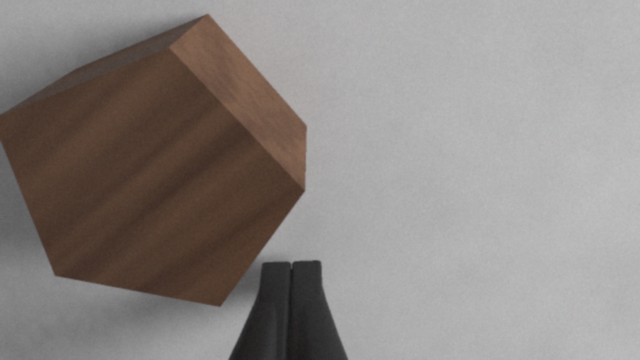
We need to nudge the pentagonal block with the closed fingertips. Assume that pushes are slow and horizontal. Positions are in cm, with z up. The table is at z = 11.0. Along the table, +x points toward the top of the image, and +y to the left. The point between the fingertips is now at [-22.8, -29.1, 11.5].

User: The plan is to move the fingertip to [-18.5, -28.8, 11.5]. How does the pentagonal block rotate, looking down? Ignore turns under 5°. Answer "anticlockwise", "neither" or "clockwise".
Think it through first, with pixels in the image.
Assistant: The push goes from [292, 277] to [274, 149].
In the image, it goes mostly up.
The center of mass is at [173, 160]. Projected to the push's height, it's at [185, 139].
The push's line passes right of the center of mass.
Pushing up, right of the center of mass, turns it counterclockwise.
Answer: anticlockwise

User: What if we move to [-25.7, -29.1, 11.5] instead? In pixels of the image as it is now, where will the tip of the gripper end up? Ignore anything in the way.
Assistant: [295, 342]

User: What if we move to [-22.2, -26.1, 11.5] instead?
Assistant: [193, 261]
